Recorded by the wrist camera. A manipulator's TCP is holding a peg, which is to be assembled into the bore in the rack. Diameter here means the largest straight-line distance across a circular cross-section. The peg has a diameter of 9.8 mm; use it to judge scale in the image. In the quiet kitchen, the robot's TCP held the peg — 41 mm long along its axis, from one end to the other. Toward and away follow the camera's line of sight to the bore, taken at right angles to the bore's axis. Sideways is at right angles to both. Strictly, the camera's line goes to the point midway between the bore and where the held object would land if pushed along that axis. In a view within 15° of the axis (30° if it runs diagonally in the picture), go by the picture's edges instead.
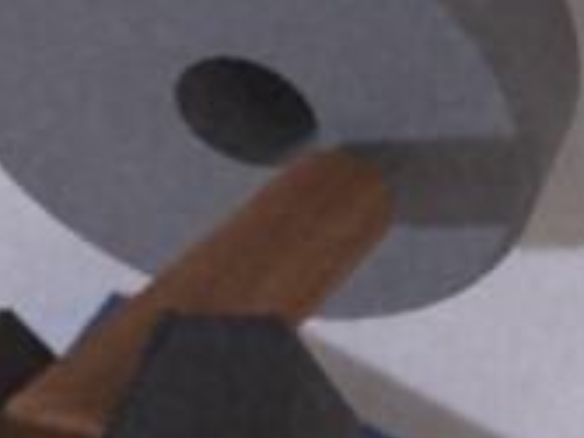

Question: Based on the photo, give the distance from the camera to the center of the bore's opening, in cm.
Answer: 14.3 cm

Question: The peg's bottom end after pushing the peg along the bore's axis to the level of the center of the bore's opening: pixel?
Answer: (351, 181)

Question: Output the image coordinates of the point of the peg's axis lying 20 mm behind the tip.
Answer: (227, 306)

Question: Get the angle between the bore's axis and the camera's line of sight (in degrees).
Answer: 44

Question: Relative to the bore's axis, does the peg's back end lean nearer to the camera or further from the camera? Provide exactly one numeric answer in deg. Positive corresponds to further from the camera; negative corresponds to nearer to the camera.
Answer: -11

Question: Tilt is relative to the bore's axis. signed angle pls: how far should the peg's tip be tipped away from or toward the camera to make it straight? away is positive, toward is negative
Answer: -11°

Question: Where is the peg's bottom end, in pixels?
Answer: (341, 197)

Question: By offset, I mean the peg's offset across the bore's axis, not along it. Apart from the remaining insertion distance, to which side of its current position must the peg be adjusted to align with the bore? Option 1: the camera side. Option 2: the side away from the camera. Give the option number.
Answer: 1
